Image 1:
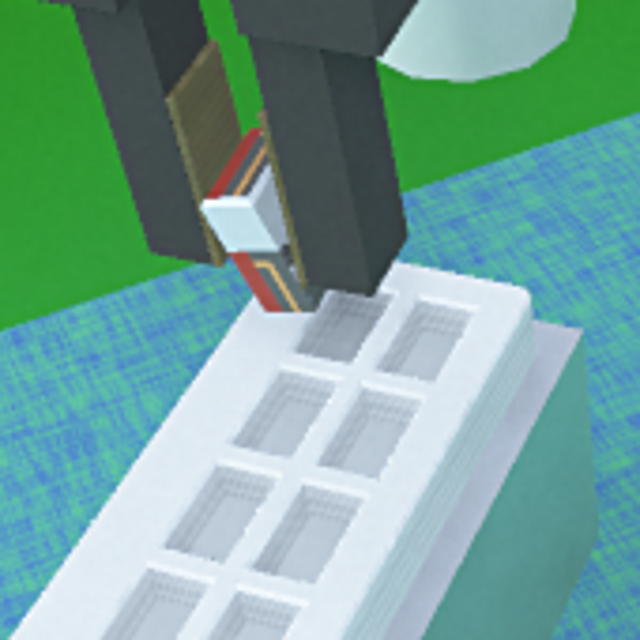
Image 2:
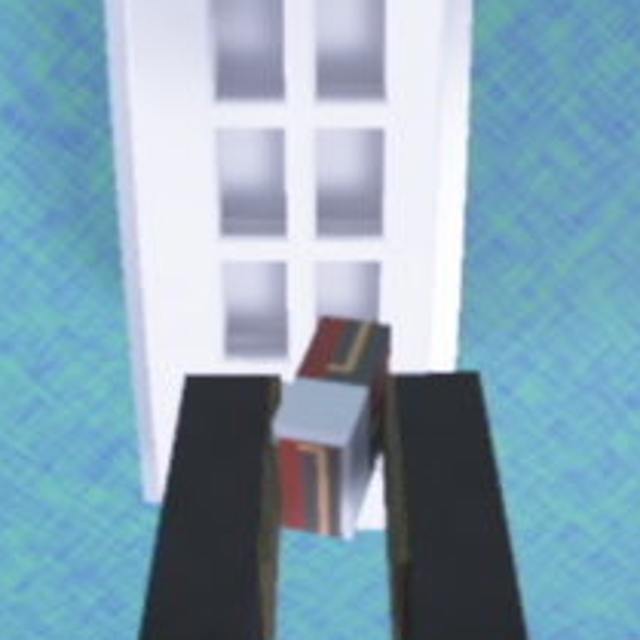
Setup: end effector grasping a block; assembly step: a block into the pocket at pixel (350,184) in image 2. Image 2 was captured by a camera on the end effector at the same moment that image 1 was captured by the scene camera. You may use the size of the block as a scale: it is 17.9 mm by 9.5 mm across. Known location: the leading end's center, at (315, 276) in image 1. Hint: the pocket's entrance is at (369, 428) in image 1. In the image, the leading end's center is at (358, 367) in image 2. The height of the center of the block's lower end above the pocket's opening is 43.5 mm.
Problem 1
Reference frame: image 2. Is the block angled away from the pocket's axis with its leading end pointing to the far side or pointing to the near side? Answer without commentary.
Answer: Near side

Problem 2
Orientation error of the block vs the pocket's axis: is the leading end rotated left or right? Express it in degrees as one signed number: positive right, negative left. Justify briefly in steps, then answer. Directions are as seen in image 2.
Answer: Leading end at (358, 367)
20 mm back along its center line: (320, 464)
If it were straight, that would be at (361, 454)
The difference has a component of 41.6 px left
At about 8.14 px/mm, that's 41.6 / 8.14 = 5.1 mm
Its back end leans asin(5.1 / 20) = 15° that way, so its leading end points right
Final answer: +15

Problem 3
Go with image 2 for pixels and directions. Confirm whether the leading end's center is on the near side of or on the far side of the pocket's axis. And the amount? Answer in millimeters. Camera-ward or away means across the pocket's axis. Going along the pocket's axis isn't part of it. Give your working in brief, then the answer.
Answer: Image 2: leading end at (358, 367), pocket at (350, 184)
Image 1: leading end at (315, 276), pocket at (369, 428)
Let g be the gap along the axis, d the offset away from image 2's camera, and s the offset to the right in image 2
s ≈ 0.0 mm
In image 2 it looks 25.3 mm out along the axis: 0.4 g + 0.92 d = 25.3
In image 1 it looks 25.7 mm out along the axis: 0.71 g - 0.62 d - 0.34 s = 25.7
Solving: g = 43.6 mm, d = 8.5 mm
Final answer: 8.5 mm to the far side

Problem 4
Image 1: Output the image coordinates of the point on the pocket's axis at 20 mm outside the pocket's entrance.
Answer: (354, 347)

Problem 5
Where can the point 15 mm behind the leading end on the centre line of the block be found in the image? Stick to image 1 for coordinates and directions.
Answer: (275, 208)

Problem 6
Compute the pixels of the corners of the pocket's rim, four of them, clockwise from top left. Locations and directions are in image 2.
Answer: (315, 128), (386, 128), (384, 238), (315, 238)

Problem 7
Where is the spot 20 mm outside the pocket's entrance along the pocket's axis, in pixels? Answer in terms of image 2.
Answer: (352, 237)

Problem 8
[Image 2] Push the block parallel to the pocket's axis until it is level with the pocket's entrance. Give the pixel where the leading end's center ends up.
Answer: (352, 230)

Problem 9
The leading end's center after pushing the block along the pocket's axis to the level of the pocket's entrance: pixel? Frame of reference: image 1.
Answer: (351, 462)

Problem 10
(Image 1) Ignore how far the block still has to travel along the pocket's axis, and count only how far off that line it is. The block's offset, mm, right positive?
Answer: -4.2 mm

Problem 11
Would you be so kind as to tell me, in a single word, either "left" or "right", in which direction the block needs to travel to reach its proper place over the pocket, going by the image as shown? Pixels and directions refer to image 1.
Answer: right
